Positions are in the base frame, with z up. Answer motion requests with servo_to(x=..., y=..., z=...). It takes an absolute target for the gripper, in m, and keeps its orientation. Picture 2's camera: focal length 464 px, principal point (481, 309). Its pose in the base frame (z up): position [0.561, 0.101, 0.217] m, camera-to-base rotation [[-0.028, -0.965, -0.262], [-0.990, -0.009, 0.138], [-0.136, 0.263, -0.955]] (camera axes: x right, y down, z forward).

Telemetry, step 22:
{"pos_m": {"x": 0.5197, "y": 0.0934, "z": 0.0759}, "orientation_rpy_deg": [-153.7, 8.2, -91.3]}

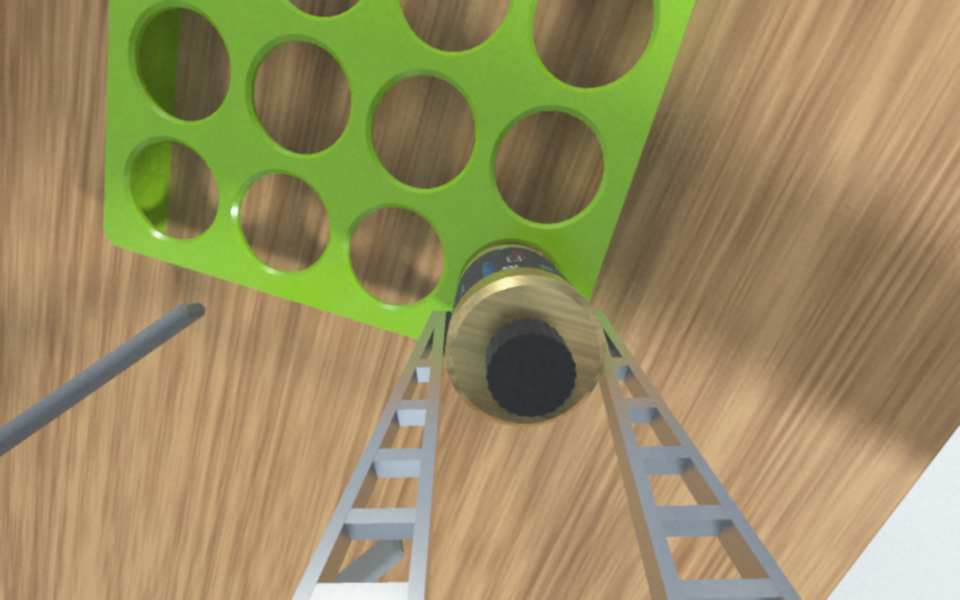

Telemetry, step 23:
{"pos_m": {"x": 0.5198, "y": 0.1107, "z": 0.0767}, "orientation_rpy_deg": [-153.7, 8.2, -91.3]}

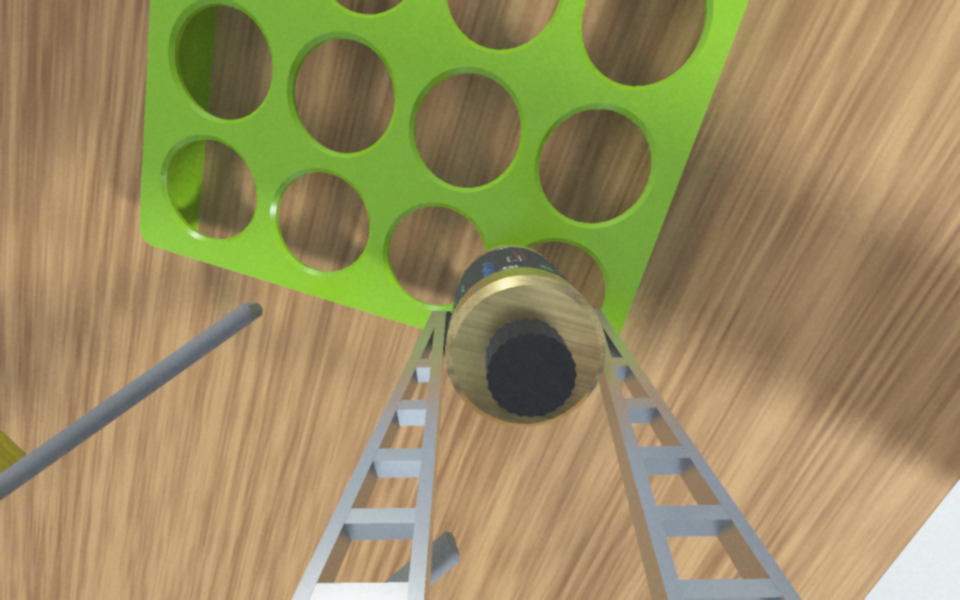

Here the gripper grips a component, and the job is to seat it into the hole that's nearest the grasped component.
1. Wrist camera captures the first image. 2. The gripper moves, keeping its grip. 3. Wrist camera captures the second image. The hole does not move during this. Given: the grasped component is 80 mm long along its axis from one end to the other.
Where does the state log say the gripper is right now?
{"x": 0.5198, "y": 0.1107, "z": 0.0767}
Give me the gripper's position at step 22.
{"x": 0.5197, "y": 0.0934, "z": 0.0759}
